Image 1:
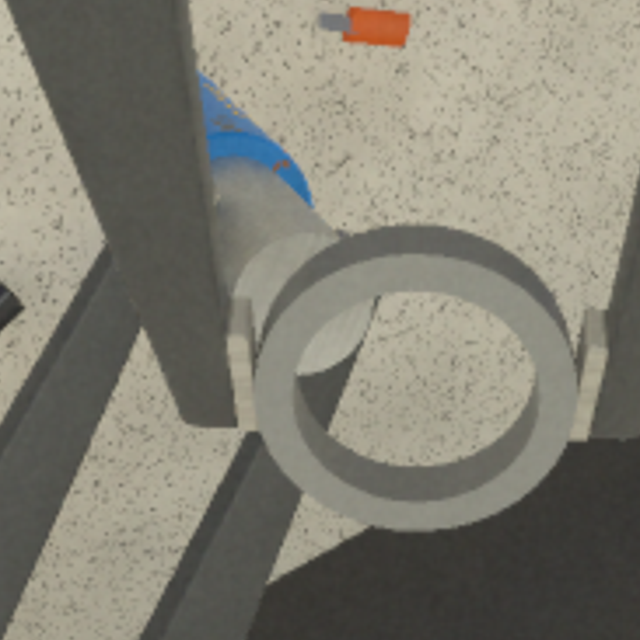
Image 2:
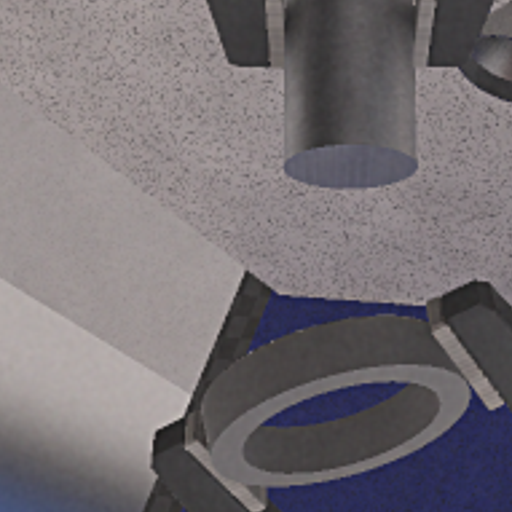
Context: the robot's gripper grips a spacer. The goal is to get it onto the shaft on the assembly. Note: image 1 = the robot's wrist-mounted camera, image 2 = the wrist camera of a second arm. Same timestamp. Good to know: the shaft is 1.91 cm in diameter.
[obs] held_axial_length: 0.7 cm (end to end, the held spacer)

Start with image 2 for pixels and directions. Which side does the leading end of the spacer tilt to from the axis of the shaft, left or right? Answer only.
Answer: left
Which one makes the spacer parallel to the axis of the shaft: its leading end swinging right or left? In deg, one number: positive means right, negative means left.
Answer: 13.8
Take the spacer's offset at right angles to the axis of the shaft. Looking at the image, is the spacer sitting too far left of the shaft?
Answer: Yes
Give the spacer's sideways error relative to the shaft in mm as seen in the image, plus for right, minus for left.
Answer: -3 mm
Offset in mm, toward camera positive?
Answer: -4 mm
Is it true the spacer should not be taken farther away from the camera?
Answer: Yes
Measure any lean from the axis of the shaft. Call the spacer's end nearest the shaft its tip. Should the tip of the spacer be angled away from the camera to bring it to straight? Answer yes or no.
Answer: no
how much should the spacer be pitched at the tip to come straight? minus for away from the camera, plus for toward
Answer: +16.3°
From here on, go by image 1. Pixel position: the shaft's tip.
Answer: [304, 305]
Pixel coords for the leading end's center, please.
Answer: [416, 368]
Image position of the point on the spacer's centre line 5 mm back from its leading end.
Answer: [416, 391]
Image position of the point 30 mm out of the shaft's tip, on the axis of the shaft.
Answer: [378, 395]
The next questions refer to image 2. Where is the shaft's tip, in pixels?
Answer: [350, 168]
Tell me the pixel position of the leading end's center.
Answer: [329, 382]
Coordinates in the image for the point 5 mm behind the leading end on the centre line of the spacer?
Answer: [338, 415]
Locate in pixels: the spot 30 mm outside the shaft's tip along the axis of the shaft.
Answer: [352, 379]
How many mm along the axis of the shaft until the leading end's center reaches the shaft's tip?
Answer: 30 mm
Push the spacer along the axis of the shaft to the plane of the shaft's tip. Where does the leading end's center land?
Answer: [328, 178]
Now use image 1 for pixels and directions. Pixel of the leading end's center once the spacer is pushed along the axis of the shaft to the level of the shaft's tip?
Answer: [337, 283]
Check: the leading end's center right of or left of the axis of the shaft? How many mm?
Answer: right, 5 mm
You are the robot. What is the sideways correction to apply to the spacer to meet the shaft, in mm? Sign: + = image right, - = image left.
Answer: -5 mm
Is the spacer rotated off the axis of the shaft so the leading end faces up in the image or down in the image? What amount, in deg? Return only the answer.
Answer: up, 7.7 deg
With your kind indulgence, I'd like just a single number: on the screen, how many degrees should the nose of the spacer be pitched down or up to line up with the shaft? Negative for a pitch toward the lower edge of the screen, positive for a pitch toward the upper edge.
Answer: -7.7°
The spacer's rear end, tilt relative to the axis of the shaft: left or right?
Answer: left
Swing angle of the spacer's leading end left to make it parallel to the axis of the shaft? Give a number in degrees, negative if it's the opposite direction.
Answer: 19.7
